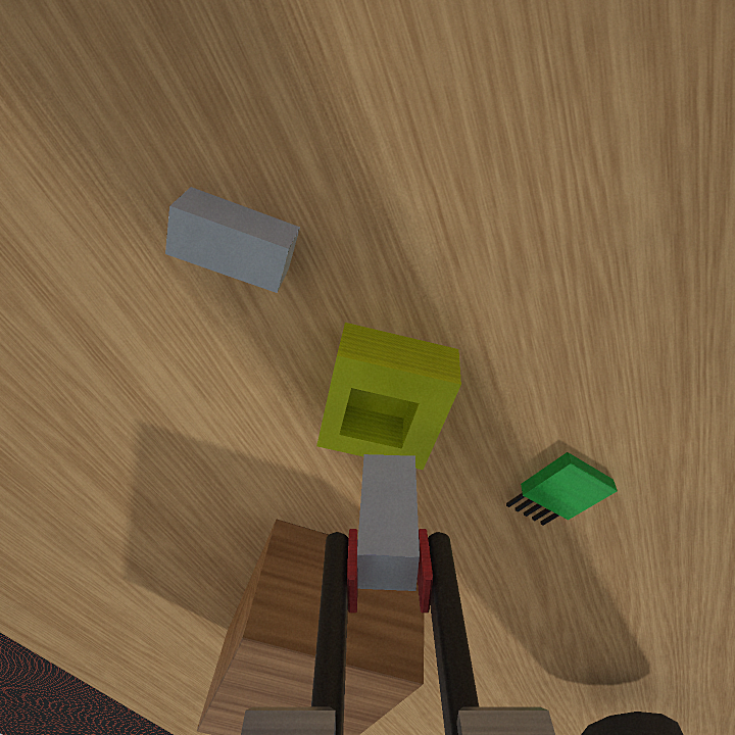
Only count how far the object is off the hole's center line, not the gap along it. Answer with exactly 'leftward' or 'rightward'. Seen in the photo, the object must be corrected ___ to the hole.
leftward
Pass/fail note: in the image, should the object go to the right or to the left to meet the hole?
To the left
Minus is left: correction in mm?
-5 mm
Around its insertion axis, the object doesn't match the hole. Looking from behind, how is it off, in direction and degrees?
Counter-clockwise by 12°
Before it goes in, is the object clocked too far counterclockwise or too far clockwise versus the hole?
counterclockwise
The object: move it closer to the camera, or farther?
Farther
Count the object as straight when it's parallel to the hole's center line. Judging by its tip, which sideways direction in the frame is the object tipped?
Left
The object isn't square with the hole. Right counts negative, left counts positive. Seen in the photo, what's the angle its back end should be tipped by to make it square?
3°
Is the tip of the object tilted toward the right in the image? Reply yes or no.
no
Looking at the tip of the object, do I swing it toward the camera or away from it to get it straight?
Toward
